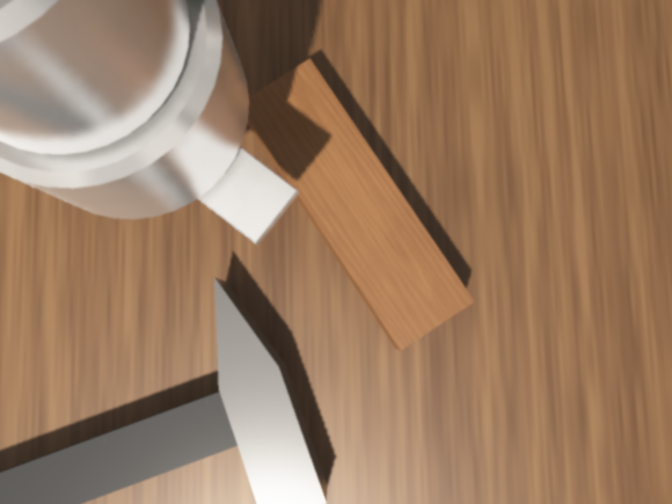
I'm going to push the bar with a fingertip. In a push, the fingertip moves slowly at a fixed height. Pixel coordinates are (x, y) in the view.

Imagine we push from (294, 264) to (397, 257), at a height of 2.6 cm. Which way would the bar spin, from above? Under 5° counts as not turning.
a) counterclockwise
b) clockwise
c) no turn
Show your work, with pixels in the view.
In the view, it goes mostly right.
The center of mass is at (353, 206).
The push's line passes below the center of mass.
Pushing right, below the center of mass, turns it counterclockwise.
Answer: a
